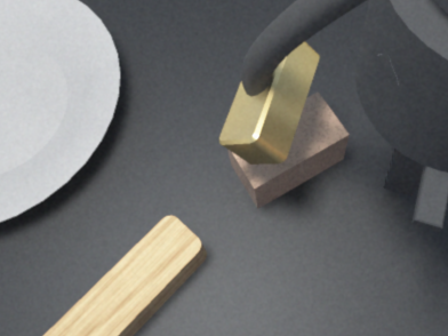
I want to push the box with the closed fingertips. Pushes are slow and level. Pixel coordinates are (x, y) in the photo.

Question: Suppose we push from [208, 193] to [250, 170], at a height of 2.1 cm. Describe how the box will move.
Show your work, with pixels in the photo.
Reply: In the photo, it goes mostly right.
The center of mass is at [287, 150].
The push's line passes through the center of mass.
Pushing right, through the center of mass, slides it with almost no turn.
Answer: It slides along with almost no turn.
